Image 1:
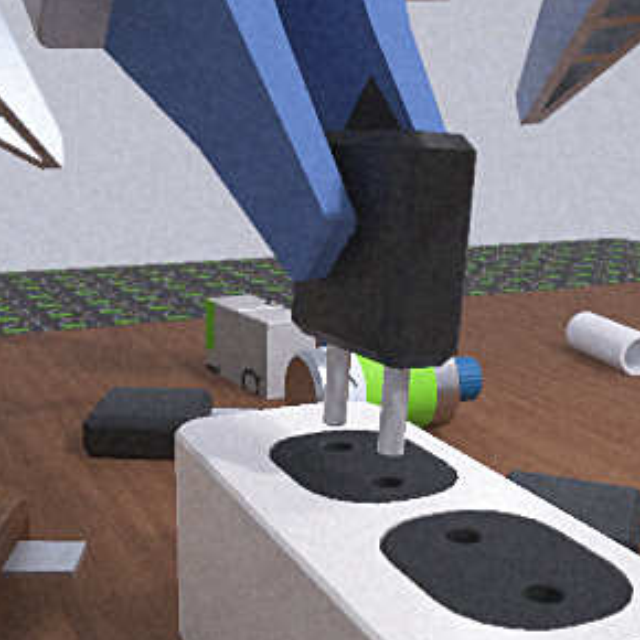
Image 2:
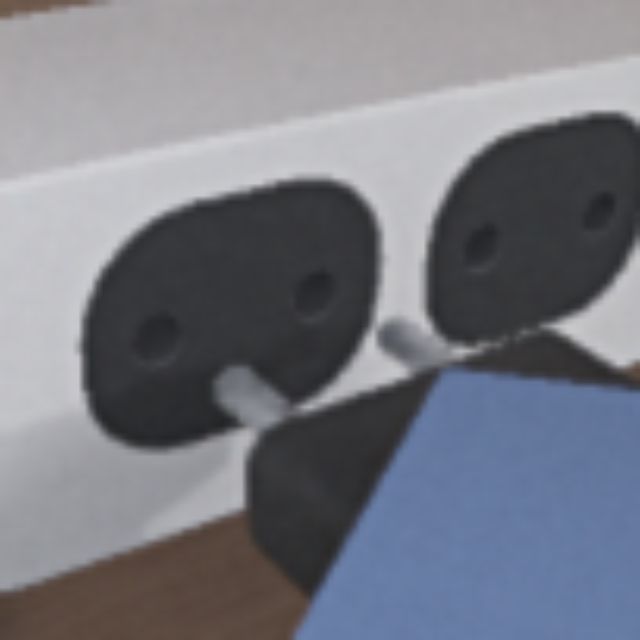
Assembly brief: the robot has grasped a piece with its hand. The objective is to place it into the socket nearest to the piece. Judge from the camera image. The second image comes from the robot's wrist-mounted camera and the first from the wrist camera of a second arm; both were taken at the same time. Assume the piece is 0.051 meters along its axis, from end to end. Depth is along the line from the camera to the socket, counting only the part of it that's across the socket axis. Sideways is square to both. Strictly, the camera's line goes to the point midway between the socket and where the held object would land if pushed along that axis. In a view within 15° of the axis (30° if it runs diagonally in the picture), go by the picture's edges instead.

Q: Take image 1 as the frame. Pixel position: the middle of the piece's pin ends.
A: (360, 438)
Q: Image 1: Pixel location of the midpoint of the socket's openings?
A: (360, 462)
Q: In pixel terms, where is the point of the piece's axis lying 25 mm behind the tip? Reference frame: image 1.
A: (371, 293)
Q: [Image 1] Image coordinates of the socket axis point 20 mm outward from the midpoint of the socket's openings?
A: (364, 354)
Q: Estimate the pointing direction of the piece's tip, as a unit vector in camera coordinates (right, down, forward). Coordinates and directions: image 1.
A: [-0.06, 0.98, 0.21]
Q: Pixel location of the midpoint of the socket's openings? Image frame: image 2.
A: (240, 317)
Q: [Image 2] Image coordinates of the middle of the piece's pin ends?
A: (313, 357)
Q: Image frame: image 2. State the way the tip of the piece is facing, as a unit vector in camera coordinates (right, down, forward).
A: [-0.62, -0.37, 0.69]
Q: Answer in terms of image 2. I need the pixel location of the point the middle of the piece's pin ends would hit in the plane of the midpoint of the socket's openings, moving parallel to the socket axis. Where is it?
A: (279, 328)
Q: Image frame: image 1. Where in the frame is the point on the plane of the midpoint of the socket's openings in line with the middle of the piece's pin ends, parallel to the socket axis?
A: (359, 473)
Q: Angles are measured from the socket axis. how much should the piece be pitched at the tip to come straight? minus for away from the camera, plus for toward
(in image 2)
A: +4.0°
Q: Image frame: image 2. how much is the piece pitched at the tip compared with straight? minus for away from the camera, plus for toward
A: -4.0°
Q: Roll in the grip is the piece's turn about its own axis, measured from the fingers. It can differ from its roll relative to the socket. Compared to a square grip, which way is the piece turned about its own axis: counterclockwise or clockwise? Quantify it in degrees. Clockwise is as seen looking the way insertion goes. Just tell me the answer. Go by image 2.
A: Clockwise, 2.9°
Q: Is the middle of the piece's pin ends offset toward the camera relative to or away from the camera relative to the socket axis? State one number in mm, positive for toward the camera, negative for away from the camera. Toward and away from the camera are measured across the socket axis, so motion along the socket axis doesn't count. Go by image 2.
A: -5.3
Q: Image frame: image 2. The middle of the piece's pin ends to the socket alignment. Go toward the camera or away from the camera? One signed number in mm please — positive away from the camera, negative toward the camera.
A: -5.3
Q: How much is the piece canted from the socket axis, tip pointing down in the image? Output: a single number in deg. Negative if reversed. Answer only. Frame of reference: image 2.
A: +0.9
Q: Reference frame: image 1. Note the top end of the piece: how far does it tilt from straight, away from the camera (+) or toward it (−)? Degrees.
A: 3.5°
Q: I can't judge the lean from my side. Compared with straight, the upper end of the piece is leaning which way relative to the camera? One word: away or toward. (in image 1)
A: away
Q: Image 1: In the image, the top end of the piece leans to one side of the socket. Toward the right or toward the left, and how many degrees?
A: Toward the right, 2.1°
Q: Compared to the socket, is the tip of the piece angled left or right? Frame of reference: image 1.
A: Left.
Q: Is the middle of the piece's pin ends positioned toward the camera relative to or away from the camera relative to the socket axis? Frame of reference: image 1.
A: Toward
